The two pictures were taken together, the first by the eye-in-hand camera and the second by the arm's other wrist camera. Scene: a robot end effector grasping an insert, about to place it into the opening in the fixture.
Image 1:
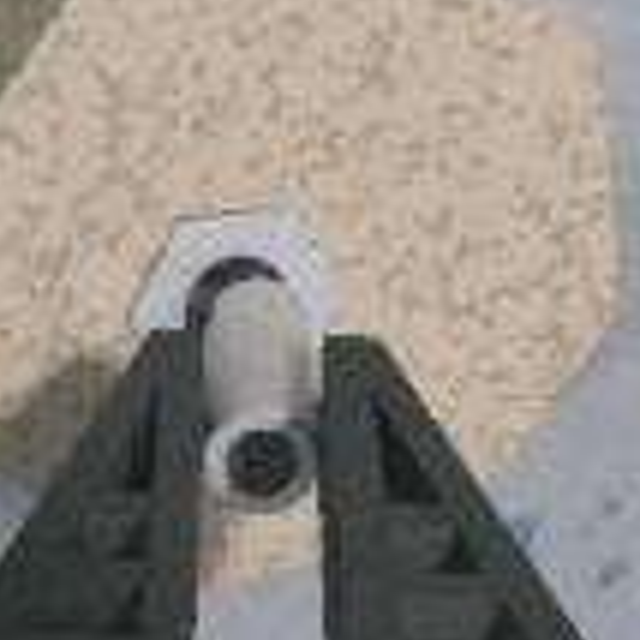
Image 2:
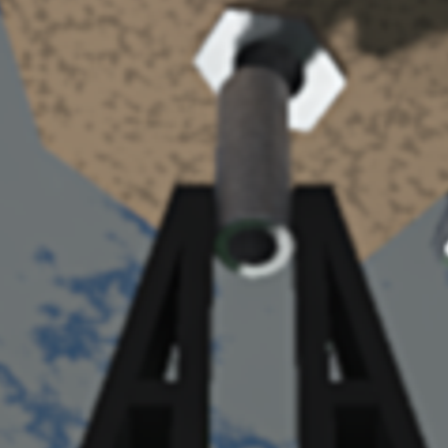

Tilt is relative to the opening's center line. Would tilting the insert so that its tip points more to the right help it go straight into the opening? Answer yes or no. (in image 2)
yes

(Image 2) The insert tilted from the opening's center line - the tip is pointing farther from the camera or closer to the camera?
farther
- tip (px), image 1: (259, 327)
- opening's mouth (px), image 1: (237, 308)
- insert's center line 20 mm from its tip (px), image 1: (260, 444)
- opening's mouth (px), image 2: (268, 71)
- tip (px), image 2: (253, 97)
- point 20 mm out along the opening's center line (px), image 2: (207, 198)
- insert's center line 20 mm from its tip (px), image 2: (253, 225)
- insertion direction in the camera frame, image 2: [0.29, -0.61, 0.74]
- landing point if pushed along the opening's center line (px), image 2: (265, 71)
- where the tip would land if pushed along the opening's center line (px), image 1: (241, 308)
